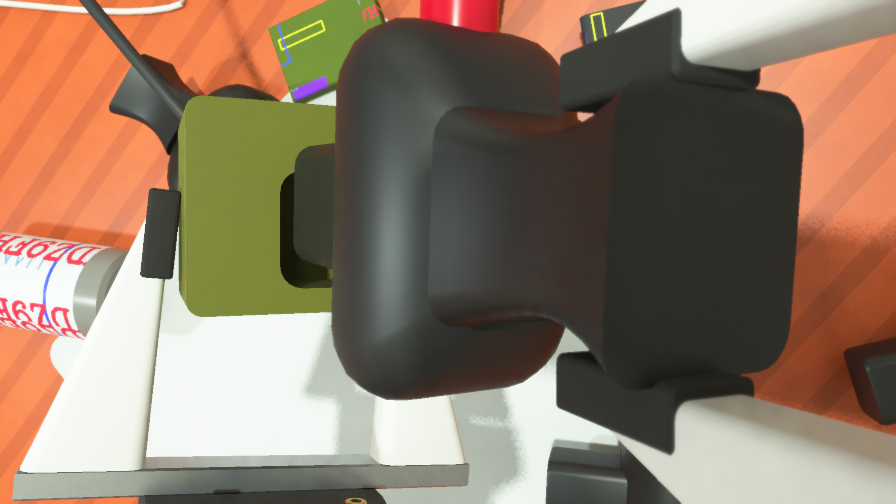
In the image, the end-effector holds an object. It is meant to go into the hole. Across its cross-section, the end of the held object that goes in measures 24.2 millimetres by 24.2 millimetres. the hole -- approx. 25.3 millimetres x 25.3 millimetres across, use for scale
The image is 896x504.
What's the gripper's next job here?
Tilt the object's rear end 6.8 deg to the left and 3.4 deg toward the top of the picture, pivoting on its leading end. Shift the object 0.9 mm to the left and 5.2 mm toward the bottom of the picture. Then guide it straight in.
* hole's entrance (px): (338, 229)
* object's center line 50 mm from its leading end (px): (471, 215)
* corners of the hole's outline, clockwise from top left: (280, 169), (393, 174), (393, 286), (280, 288)
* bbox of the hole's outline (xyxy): [280, 169, 393, 288]
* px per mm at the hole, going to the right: 4.5
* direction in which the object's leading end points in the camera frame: [-0.50, -0.09, 0.86]
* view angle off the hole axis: 14.4 deg
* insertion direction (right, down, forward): [-0.39, -0.03, 0.92]

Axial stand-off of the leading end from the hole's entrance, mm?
Unclear from nearly end-on: roughly 0 to 9 mm. A side view would settle it.
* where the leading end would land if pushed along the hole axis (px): (342, 205)
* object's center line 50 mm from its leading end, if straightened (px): (436, 194)
